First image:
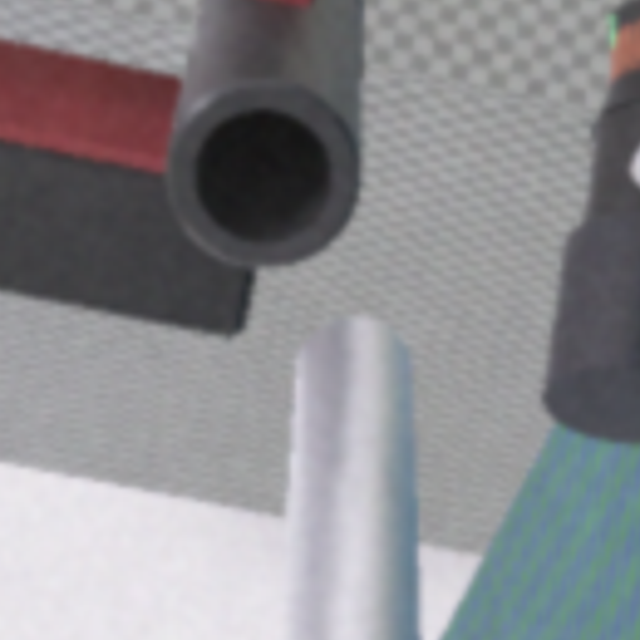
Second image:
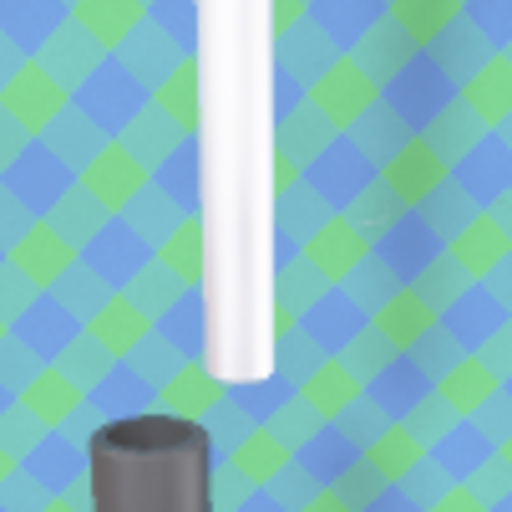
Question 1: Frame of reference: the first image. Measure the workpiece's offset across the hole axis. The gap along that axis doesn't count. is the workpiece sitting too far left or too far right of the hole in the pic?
too far right
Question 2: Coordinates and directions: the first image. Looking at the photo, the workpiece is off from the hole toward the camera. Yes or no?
No
